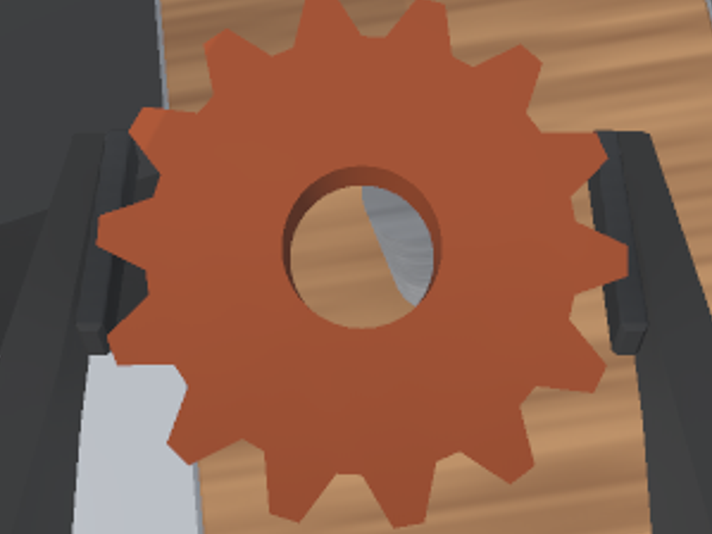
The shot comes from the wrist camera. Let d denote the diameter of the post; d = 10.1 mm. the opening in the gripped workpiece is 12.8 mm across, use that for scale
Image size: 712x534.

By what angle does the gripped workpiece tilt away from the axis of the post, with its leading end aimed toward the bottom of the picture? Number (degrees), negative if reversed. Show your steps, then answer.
Leading end at (361, 257)
10 mm back along its center line: (361, 247)
If it were straight, that would be at (349, 233)
The difference has a component of 14.3 px toward the bottom of the picture
At about 12.24 px/mm, that's 14.3 / 12.24 = 1.2 mm
Its tail end leans asin(1.2 / 10) = 7° that way, so its leading end points toward the top of the picture
So: -7
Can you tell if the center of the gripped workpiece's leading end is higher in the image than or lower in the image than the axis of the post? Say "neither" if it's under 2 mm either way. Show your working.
Leading end at (361, 257), post at (414, 189)
Gap along the axis ≈ 4.9 mm
Pushed straight on, it lands at (367, 267)
Its miss has a component of 77.5 px toward the bottom of the picture
Scale that way ≈ 10.6 px/mm
Offset = 77.5 / 10.6 = 7.3 mm
So: Lower
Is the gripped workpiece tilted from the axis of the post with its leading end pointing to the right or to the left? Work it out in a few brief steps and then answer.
Leading end at (361, 257)
10 mm back along its center line: (361, 247)
If it were straight, that would be at (349, 233)
The difference has a component of 11.8 px to the right
At about 12.25 px/mm, that's 11.8 / 12.25 = 1.0 mm
Its tail end leans asin(1.0 / 10) = 6° that way, so its leading end points to the left
So: Left
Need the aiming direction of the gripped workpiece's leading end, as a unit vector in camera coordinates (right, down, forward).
[0.00, 0.26, 0.97]
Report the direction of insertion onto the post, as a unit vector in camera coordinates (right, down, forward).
[0.10, 0.37, 0.92]
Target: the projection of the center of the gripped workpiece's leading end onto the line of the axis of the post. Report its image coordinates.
(411, 175)
